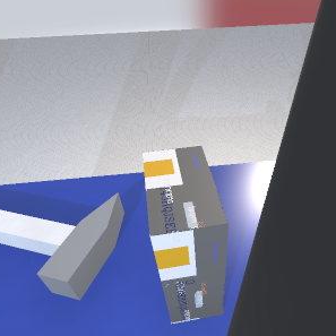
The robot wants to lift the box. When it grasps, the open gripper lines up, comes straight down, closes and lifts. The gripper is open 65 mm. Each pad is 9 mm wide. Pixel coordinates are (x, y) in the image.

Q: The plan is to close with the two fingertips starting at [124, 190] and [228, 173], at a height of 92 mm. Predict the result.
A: It's held firmly, and lifts cleanly.
